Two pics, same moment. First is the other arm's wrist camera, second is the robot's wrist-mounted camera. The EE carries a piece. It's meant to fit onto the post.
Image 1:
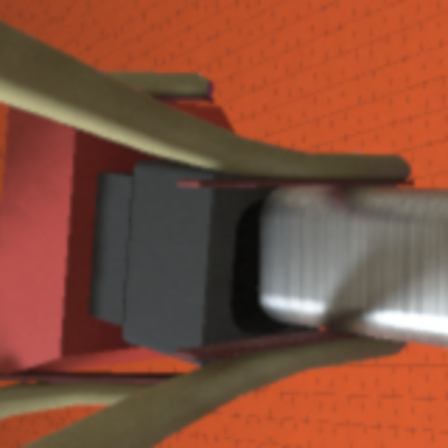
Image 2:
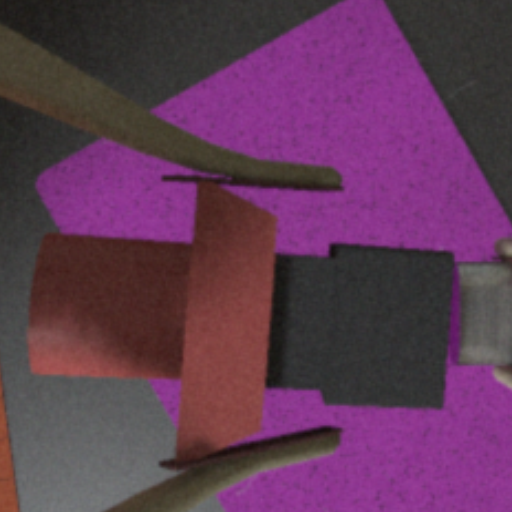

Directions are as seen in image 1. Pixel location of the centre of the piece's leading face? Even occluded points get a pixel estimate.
(269, 266)
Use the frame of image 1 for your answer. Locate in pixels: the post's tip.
(296, 252)
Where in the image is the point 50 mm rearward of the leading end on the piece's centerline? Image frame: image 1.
(93, 227)
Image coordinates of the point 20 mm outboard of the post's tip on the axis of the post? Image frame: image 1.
(219, 245)
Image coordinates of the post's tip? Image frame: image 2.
(454, 313)
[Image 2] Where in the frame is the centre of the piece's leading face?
(438, 325)
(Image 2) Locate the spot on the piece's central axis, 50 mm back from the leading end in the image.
(153, 309)
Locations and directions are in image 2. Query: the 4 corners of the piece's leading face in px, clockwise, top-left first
(433, 250), (455, 251), (444, 411), (423, 391)
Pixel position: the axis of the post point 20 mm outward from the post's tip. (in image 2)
(346, 314)
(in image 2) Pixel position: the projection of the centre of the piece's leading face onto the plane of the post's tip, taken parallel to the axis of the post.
(456, 325)
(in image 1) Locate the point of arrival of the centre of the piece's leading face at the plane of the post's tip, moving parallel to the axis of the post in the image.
(283, 267)
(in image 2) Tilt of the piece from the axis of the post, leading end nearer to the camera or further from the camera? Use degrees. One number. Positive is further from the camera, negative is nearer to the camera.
2
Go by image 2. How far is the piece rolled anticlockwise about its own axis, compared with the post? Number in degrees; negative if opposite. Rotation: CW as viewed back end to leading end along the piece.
1
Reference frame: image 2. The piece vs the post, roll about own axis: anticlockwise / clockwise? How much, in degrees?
anticlockwise, 1°
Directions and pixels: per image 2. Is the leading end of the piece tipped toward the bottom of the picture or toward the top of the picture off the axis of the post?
down
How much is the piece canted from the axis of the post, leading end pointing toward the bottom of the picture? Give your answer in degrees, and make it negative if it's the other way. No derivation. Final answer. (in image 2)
4
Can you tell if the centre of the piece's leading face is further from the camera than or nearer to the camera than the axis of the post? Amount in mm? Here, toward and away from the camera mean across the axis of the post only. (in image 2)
nearer, 2.0 mm
